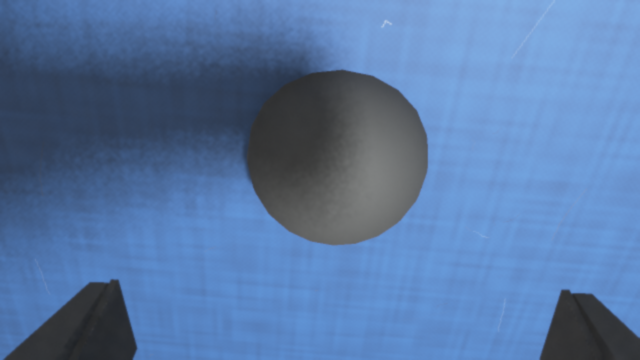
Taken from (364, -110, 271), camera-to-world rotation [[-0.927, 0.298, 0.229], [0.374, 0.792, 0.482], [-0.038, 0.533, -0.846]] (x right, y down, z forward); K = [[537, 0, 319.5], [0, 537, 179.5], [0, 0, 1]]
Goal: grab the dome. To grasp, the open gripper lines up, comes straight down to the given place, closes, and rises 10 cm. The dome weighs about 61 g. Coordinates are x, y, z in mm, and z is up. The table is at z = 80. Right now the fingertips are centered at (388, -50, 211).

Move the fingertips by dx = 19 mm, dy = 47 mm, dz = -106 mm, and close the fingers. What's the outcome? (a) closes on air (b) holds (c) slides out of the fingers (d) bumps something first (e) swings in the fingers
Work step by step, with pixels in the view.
Open fingertips: (249, 200) and (427, 204)
Their height above the table: 24 mm
Way in: clear.
The fingers overlap it by 12 mm from their tips.
They meet a corner or a slope.
That's too steep for friction to hold.
Answer: c
